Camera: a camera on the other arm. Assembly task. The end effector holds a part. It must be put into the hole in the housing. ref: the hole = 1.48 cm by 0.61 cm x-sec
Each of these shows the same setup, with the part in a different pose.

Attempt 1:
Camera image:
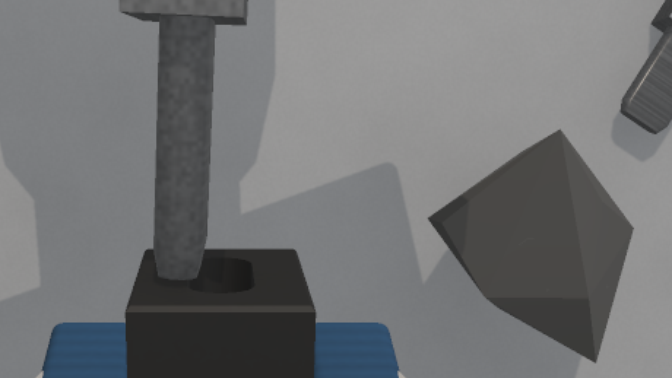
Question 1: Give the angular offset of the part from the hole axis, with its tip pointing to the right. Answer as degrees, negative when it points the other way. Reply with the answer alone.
-2.6
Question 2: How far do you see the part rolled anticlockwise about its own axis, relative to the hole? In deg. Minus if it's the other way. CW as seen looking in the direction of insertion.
-2.3
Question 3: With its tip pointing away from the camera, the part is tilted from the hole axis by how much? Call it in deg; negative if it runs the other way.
-2.4
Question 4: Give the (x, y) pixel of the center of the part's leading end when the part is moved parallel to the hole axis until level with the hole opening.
(180, 275)
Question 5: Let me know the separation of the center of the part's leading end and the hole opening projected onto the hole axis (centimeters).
0.06

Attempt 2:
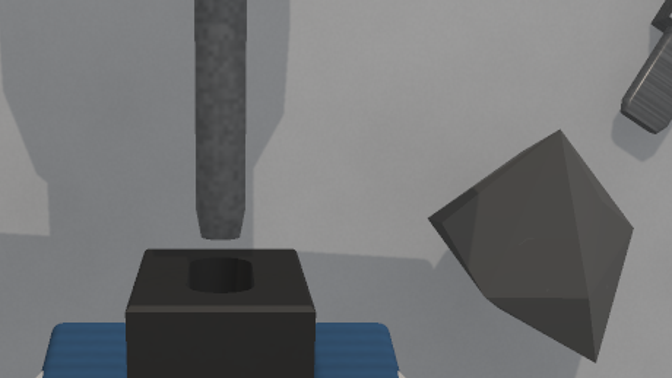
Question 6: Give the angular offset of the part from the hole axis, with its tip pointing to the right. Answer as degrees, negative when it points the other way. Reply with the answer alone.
0.0
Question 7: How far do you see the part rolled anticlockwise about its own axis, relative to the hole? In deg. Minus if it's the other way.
0.0
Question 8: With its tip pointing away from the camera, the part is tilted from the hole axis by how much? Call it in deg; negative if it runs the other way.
0.0
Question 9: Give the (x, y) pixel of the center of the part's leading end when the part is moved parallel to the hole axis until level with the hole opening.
(220, 274)
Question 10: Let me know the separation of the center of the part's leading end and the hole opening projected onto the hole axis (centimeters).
0.42

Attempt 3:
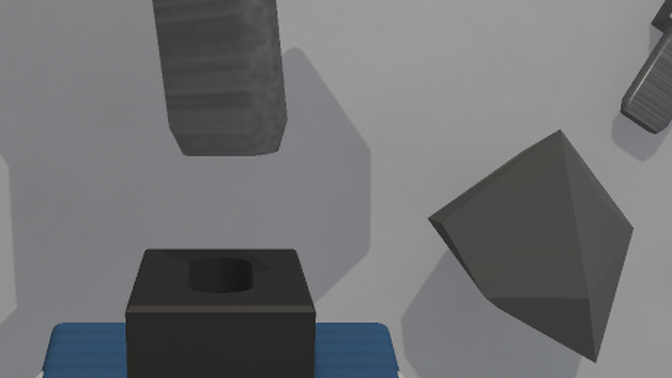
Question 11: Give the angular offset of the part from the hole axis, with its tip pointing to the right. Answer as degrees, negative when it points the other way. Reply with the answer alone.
6.9
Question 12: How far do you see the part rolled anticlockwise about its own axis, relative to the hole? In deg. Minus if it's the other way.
42.9
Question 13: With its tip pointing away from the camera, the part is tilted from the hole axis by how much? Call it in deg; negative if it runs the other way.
0.1
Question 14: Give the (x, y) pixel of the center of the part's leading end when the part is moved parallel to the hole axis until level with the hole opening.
(229, 282)
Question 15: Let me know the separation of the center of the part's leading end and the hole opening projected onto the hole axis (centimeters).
1.15

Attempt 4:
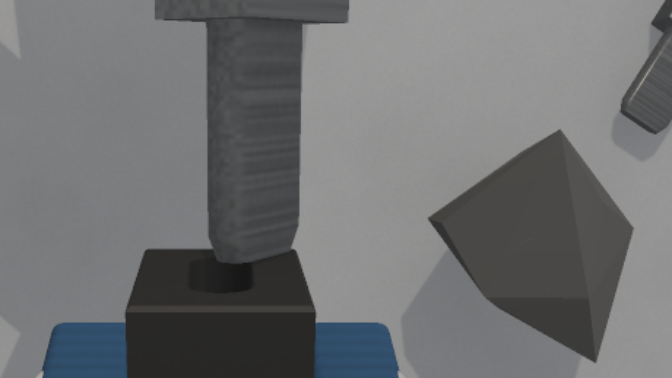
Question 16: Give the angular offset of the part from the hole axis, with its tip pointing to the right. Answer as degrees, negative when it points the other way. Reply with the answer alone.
0.3
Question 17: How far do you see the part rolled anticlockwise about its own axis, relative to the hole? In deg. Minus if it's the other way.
-33.8
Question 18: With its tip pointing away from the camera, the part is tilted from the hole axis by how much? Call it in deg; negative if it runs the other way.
-2.5
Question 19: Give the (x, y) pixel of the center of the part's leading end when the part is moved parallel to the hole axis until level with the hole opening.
(254, 258)
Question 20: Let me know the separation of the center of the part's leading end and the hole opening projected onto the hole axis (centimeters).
0.03

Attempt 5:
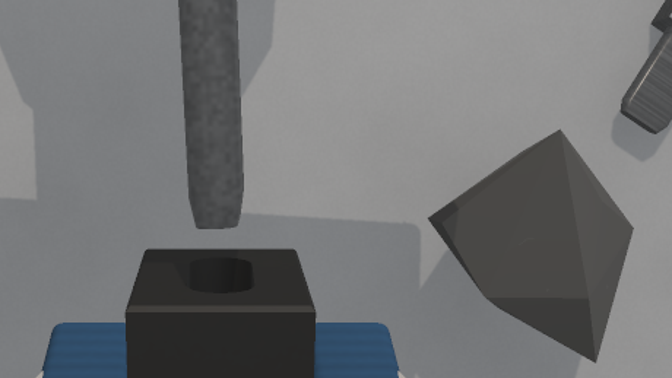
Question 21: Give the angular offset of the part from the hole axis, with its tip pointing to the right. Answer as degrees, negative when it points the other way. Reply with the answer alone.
2.6
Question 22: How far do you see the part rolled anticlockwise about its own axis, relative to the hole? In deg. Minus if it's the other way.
-2.8
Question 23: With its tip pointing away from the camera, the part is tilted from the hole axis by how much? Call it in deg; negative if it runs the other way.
-4.0
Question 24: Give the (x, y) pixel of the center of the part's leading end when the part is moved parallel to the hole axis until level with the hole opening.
(218, 288)
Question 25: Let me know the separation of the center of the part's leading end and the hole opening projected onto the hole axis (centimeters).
0.59

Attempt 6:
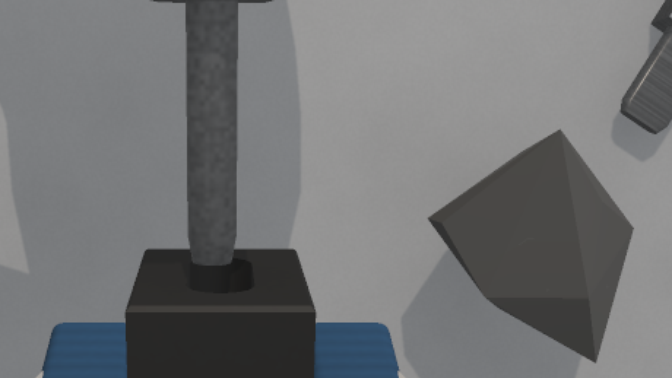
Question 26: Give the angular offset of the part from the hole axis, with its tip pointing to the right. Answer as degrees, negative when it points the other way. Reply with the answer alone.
-0.1
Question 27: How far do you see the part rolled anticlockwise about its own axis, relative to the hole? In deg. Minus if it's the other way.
0.0
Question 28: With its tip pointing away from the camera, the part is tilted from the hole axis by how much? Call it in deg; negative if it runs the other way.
0.0
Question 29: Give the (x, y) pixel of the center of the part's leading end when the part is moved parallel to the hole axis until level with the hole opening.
(212, 274)
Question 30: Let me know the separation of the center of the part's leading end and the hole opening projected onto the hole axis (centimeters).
0.20

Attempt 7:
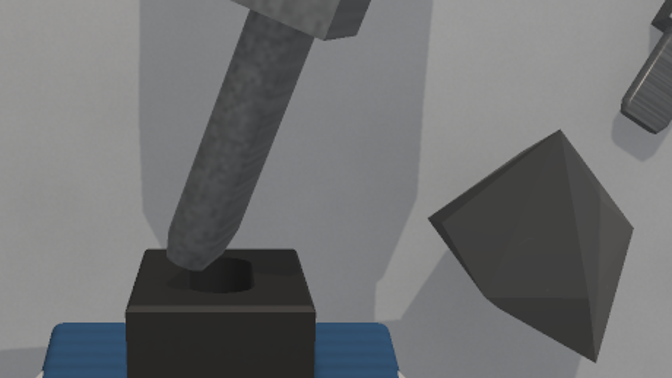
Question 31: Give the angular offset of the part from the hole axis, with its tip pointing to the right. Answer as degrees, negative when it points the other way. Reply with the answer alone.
-20.7
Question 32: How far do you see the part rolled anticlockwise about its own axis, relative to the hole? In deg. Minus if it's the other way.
-14.2
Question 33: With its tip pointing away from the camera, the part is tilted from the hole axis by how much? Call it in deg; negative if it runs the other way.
6.0
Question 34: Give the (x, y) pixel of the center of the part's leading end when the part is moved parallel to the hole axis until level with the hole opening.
(195, 279)
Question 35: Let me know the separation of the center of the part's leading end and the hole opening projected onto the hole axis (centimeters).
0.24

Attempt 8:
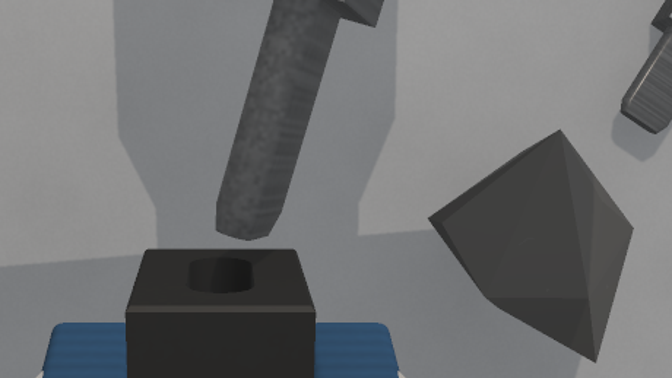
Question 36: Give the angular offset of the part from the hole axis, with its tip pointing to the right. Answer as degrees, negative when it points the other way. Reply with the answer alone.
-16.0
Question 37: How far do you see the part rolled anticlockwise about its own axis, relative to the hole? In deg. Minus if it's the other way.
-16.9
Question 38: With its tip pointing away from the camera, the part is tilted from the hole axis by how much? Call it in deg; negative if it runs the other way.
-2.7
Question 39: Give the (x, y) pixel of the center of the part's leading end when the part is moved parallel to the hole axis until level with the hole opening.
(242, 262)
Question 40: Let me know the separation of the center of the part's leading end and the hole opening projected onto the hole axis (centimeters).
0.29
